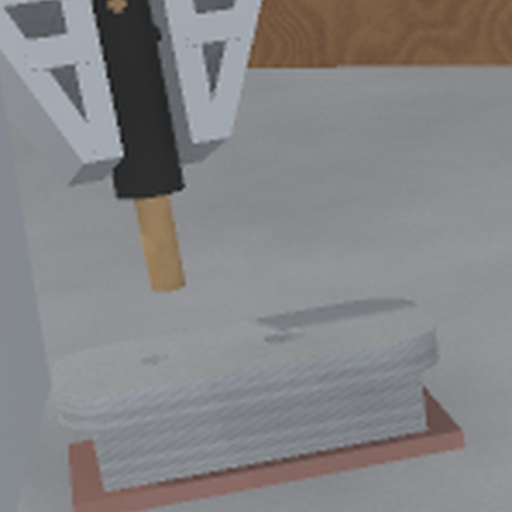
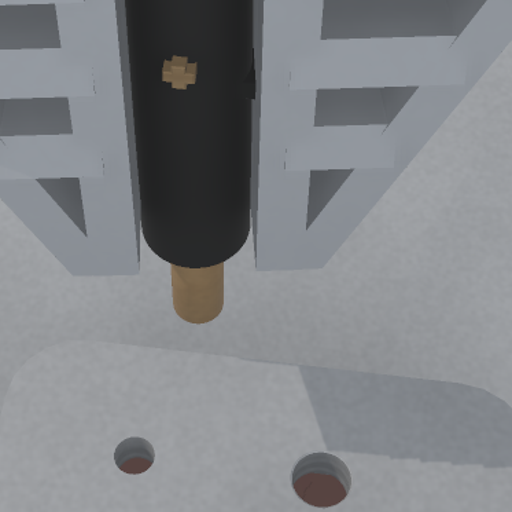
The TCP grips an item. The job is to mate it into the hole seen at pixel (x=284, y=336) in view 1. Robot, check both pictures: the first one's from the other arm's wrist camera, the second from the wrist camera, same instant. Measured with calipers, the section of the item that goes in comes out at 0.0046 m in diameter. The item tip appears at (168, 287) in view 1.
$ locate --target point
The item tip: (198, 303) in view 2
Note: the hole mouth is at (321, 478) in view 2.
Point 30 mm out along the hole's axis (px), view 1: (246, 94)
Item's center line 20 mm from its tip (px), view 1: (139, 134)
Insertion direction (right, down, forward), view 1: [0.12, 0.90, 0.42]
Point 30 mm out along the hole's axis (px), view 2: (351, 300)
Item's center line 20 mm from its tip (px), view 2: (194, 167)
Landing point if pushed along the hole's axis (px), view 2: (199, 334)
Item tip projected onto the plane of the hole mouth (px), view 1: (176, 328)

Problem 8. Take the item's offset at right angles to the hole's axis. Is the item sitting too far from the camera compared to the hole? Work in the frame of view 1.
Yes

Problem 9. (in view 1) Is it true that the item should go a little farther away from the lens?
No

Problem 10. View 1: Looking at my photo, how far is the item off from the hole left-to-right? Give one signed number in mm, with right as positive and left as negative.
-13.8 mm

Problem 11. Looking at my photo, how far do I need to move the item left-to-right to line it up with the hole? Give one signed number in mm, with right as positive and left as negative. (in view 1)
+13.8 mm
